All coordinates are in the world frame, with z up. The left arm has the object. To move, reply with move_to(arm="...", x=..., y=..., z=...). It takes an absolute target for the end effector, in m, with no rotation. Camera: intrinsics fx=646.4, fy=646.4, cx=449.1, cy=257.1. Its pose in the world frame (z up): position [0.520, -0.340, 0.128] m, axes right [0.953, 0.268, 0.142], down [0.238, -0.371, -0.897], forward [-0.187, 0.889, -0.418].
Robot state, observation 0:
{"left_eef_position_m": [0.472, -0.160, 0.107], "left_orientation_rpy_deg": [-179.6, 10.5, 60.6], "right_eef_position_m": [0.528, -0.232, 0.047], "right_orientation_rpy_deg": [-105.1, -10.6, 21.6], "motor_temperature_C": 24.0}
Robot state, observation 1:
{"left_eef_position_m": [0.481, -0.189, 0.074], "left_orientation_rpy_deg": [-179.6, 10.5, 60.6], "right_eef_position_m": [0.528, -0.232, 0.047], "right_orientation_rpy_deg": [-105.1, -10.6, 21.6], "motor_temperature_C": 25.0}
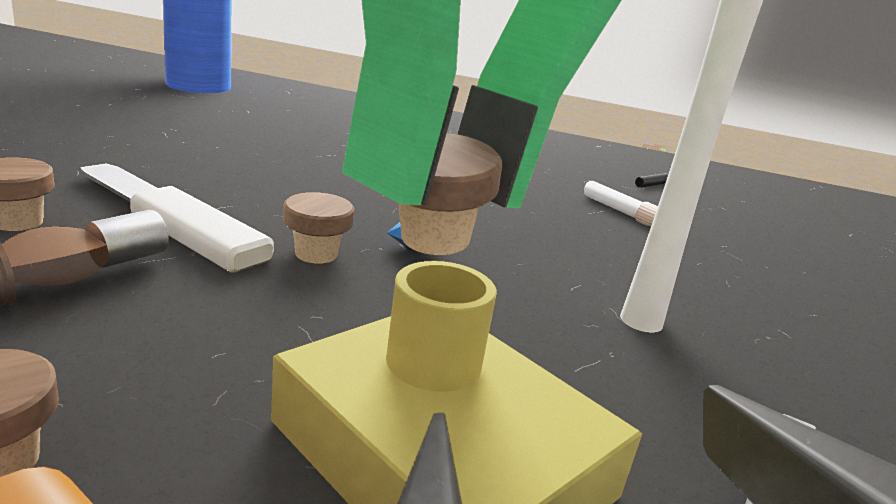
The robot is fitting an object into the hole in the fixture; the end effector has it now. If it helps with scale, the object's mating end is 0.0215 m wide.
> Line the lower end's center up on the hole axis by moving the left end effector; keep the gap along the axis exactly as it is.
move_to(arm="left", x=0.487, y=-0.193, z=0.074)
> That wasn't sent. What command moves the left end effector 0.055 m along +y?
move_to(arm="left", x=0.481, y=-0.134, z=0.074)
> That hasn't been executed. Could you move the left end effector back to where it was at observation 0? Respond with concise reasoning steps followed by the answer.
Now at [0.481, -0.189, 0.074]
Move by [-0.009, 0.029, 0.033]
x: 0.481 - 0.009 = 0.472
y: -0.189 + 0.029 = -0.160
z: 0.074 + 0.033 = 0.107
Answer: move_to(arm="left", x=0.472, y=-0.160, z=0.107)
